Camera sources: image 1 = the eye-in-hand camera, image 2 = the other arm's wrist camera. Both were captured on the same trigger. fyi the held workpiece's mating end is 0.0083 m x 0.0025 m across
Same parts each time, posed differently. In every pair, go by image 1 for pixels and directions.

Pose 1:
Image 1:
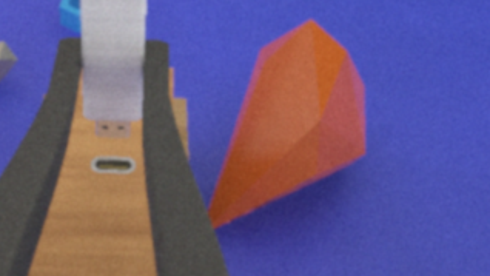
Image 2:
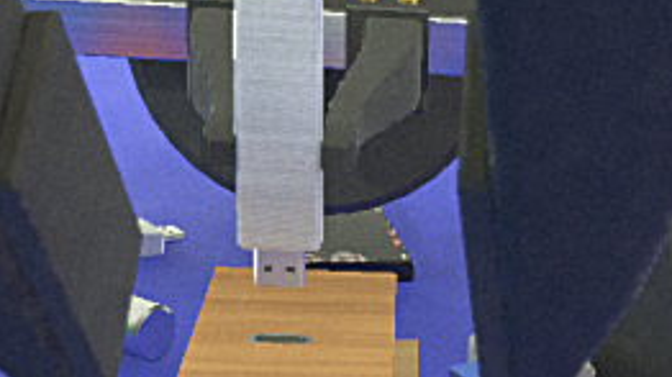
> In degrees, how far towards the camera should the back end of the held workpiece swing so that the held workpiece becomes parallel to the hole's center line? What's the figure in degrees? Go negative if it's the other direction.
0.0
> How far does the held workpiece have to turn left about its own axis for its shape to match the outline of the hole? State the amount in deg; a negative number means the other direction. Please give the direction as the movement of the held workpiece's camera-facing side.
0.0
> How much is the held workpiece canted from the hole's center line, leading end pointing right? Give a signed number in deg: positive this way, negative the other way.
0.0
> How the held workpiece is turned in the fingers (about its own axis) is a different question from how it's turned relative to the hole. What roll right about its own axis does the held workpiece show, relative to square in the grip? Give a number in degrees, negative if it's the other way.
0.0

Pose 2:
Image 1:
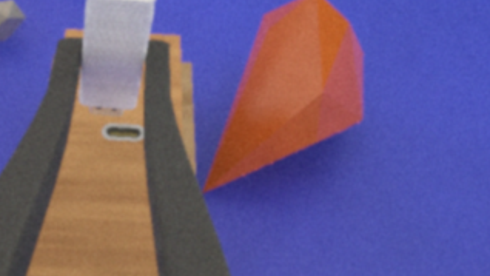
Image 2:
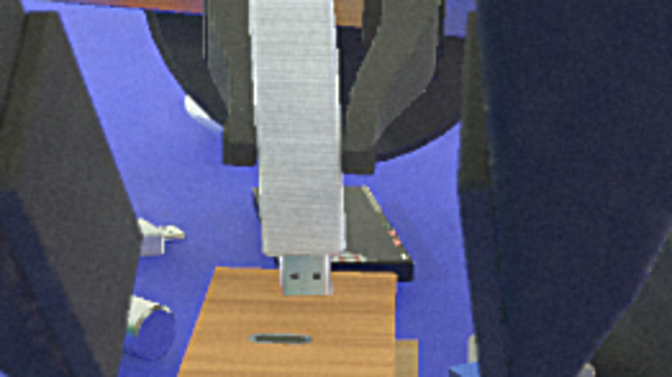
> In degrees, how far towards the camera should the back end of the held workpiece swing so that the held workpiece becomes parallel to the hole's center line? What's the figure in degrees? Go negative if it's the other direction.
-12.9
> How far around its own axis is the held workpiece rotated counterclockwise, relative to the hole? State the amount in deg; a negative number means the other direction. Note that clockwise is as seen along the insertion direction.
0.0
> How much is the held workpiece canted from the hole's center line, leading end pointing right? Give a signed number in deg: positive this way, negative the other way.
-3.2
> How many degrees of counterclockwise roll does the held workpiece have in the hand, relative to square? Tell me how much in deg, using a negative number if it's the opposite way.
-0.9

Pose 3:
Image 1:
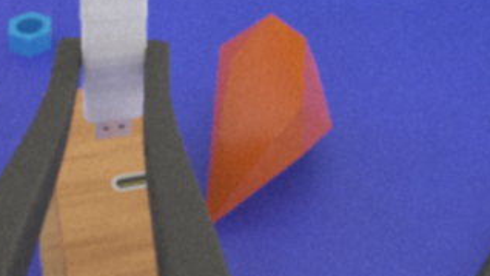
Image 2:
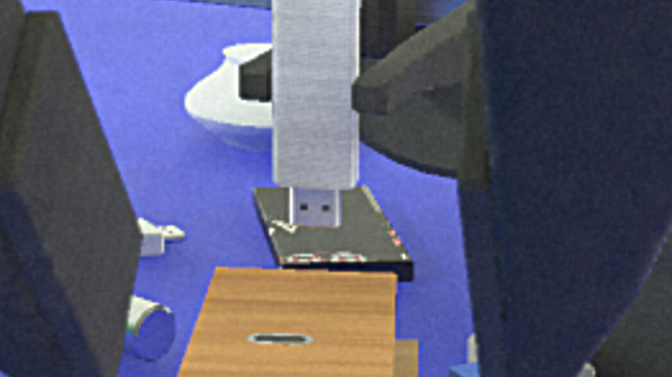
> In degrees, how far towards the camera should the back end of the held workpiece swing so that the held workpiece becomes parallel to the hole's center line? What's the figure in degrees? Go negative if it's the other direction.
+0.1
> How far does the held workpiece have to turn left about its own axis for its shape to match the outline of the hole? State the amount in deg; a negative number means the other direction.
-1.8
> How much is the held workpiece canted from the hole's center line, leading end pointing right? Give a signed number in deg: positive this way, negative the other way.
0.0
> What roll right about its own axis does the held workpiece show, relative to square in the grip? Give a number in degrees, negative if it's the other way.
+12.3
